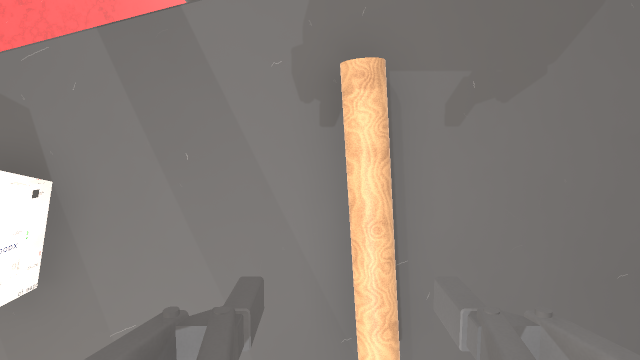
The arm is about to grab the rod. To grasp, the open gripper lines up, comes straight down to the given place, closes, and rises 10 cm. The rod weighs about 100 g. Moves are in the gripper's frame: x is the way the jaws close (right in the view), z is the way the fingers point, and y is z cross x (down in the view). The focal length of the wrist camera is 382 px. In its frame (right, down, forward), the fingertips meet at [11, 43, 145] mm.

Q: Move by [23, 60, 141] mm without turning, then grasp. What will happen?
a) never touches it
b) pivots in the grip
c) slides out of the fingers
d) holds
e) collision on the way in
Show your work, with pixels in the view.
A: Open fingertips: [323, 294] and [407, 294]
Their height above the table: 11 mm
Way in: clear.
The fingers overlap it by 21 mm from their tips.
Width at the pads: 31 mm
Once gripped, the pads press on it head-on.
Weight: about 100 g
Center of mass: [371, 215], 62 mm horizontally from the middle of where it's gripped
The pads can hold that.
Answer: d

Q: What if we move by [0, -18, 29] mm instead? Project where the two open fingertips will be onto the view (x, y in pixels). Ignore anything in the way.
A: [273, 229] and [416, 229]

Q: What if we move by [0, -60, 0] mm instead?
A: [261, 134] and [438, 134]
